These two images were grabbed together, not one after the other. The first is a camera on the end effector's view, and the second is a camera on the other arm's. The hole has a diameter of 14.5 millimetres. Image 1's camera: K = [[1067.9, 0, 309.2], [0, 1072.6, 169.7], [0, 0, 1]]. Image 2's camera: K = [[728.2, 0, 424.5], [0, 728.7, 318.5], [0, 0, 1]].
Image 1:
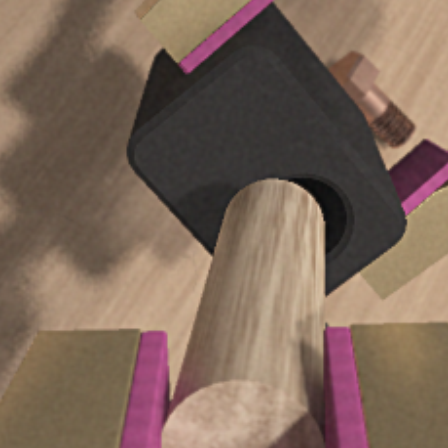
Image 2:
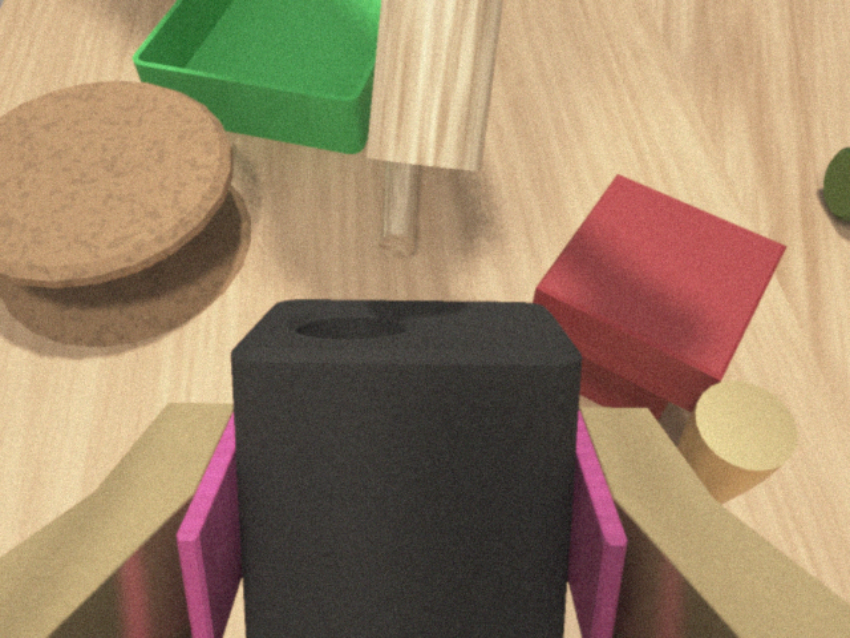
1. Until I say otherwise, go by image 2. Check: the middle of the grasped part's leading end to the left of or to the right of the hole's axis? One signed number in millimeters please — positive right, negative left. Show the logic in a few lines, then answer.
Tip at (423, 164), hole at (351, 322)
Gap along the axis ≈ 20.1 mm
Pushed straight in, it lands at (422, 324)
Its miss has a component of 70.4 px right
Scale that way ≈ 7.77 px/mm
Offset = 70.4 / 7.77 = 9.1 mm
Answer: +9.1
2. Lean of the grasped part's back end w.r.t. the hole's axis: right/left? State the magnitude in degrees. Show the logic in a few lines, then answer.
Tip at (423, 164)
10 mm back along its center line: (433, 79)
If it were straight, that would be at (424, 78)
The difference has a component of 8.7 px right
At about 8.4 px/mm, that's 8.7 / 8.4 = 1.0 mm
Its back end leans asin(1.0 / 10) = 6° that way, so its tip points left
Answer: 6 degrees right
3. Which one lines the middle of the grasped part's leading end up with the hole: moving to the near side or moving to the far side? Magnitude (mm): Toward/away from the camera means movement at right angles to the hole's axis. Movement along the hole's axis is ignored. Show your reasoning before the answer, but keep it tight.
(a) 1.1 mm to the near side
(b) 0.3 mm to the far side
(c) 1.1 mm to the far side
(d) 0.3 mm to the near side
Image 2: tip at (423, 164), hole at (351, 322)
Image 1: tip at (273, 228), hole at (302, 222)
Let g be the gap along the axis, d the offset away from image 2's camera, and s the offset to the right in image 2
s ≈ 9.1 mm
In image 2 it looks 19.1 mm out along the axis: 0.97 g + 0.24 d - 0.01 s = 19.1
In image 1 it looks -4.0 mm across the axis (right is positive): -0.84 d - 0.54 s = -4.0
Solving: g = 20.1 mm, d = -1.1 mm
Answer: c
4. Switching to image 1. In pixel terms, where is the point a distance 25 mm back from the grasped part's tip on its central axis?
(264, 296)
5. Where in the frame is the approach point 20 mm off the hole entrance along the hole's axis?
(311, 276)
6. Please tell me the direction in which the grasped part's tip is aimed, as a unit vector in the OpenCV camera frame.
[0.01, -0.26, 0.96]
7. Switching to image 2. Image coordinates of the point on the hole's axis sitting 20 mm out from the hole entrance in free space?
(349, 164)
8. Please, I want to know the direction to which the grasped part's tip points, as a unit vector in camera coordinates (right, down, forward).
[-0.11, 0.97, 0.22]
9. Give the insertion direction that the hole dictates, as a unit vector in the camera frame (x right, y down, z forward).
[-0.01, 0.97, 0.24]
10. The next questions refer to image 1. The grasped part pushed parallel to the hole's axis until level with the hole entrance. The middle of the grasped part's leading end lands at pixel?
(269, 179)
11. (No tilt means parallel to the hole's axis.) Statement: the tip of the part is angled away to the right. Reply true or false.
true
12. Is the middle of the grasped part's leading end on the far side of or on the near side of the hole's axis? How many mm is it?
8.0 mm to the near side
